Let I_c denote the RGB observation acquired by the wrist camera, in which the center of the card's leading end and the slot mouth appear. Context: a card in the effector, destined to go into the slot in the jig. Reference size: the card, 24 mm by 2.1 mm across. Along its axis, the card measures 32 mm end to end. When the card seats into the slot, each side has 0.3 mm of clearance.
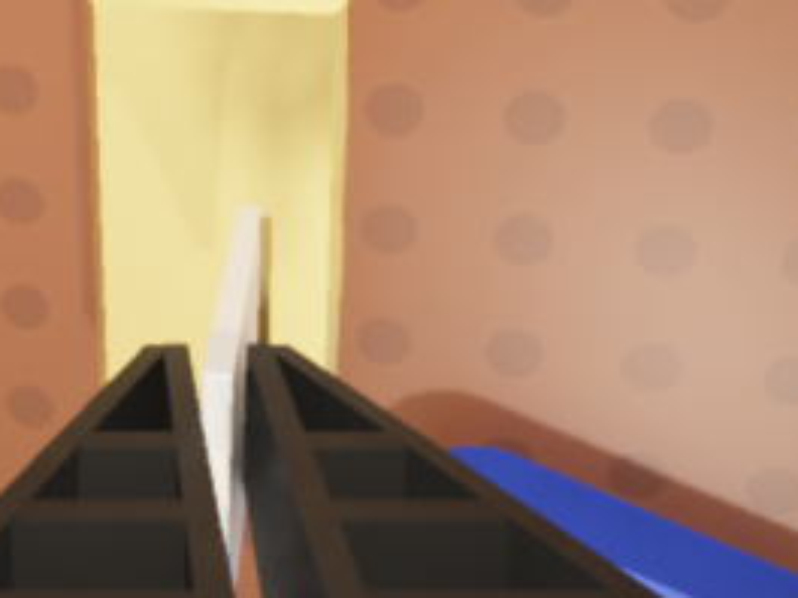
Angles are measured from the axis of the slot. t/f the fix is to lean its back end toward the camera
false
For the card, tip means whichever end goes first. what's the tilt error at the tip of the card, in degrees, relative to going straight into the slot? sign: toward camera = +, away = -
-6°
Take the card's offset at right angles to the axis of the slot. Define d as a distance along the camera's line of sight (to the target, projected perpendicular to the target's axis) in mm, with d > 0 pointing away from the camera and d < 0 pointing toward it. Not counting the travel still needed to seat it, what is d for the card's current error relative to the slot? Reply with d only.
-8.7
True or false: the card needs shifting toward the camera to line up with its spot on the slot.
False
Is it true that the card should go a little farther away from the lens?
Yes
